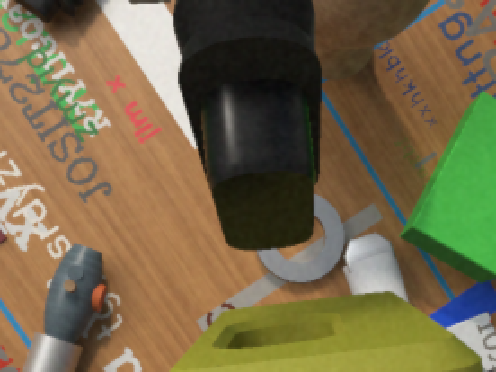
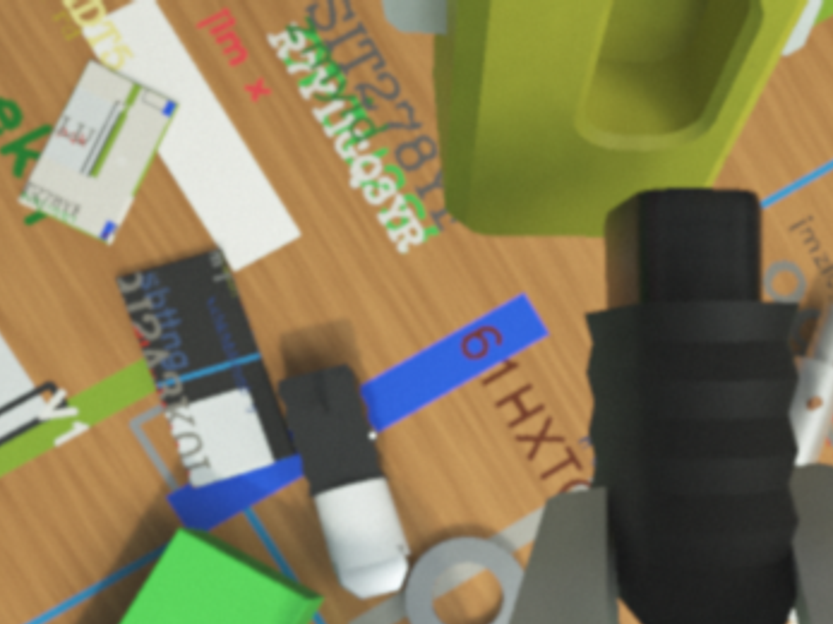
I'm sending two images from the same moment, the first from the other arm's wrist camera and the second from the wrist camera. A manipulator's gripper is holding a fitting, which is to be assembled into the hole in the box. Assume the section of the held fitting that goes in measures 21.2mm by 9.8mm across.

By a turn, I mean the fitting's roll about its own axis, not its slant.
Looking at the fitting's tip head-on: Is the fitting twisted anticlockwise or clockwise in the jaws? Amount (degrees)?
13.0 degrees anticlockwise

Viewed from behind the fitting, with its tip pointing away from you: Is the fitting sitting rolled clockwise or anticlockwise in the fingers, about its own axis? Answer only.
Clockwise

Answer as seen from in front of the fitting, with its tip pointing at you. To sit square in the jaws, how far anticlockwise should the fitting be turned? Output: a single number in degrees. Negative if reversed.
-13.0
